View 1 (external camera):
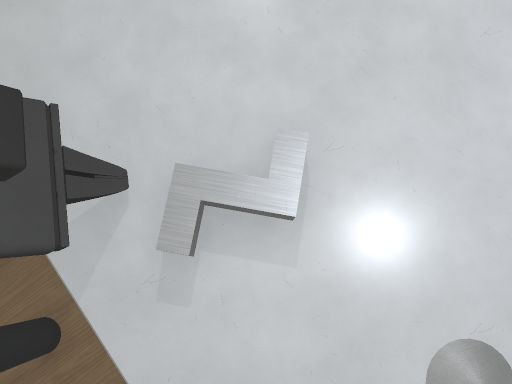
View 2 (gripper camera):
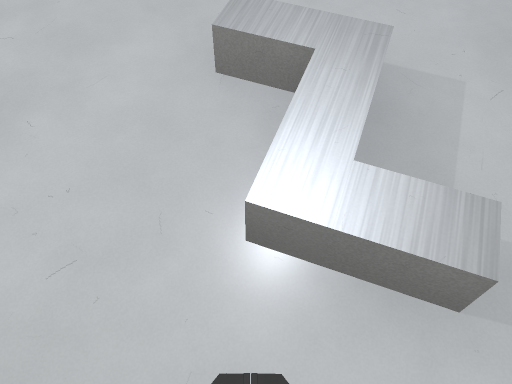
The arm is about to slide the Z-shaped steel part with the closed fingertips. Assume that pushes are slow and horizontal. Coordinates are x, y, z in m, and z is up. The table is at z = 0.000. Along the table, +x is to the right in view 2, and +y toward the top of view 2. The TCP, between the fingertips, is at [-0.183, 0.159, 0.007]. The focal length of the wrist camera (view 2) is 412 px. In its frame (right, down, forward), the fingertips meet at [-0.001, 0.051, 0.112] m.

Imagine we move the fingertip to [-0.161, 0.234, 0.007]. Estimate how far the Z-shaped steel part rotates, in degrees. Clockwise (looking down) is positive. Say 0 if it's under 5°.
0
